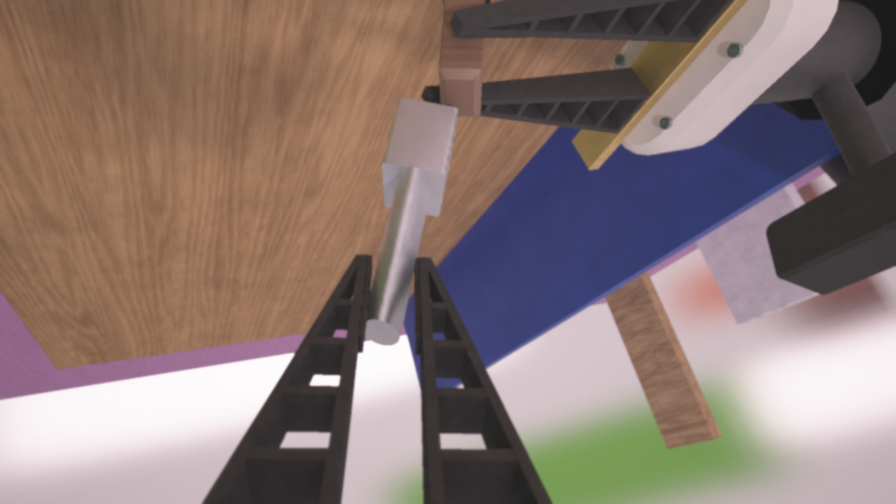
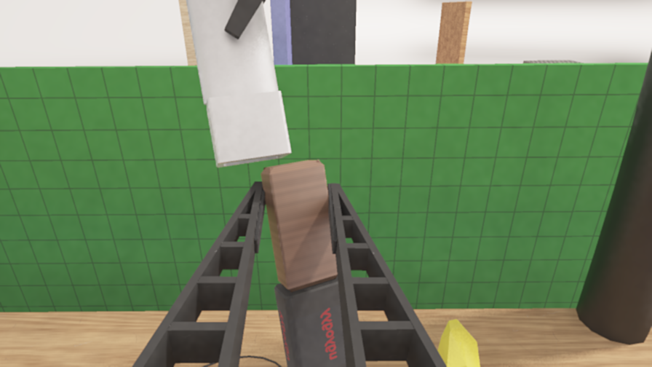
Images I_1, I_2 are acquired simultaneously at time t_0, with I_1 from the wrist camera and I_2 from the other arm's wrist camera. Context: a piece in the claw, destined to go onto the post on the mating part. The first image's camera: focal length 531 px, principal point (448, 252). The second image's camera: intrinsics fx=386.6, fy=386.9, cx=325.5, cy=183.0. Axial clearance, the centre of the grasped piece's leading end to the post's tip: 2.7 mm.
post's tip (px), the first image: (460, 99)
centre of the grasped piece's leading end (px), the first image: (426, 128)
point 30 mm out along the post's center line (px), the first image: (454, 196)
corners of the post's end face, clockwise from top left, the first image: (442, 76), (477, 77), (476, 118), (444, 117)
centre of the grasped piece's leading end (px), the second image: (253, 160)
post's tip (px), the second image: (291, 163)
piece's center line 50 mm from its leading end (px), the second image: (228, 17)
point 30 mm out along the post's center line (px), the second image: (277, 72)
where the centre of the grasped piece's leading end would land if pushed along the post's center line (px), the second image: (254, 168)
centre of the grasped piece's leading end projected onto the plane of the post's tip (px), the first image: (427, 120)
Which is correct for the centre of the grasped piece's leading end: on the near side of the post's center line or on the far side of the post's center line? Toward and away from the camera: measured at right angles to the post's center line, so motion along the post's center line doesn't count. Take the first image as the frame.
far side
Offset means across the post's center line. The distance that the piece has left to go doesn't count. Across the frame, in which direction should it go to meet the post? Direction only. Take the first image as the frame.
right
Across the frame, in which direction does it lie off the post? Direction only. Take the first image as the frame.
left
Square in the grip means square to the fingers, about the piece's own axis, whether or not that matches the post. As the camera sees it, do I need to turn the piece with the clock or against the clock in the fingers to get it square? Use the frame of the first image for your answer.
with
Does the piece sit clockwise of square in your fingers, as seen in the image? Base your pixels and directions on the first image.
No
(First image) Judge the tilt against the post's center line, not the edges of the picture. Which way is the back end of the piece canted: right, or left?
It's canted left.
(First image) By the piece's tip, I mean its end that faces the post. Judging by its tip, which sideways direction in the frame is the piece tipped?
Right
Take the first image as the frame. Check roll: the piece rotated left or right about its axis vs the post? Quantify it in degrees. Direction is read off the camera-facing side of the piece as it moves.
right, 6°
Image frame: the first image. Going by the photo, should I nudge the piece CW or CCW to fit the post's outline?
Nudge it 6° CCW.
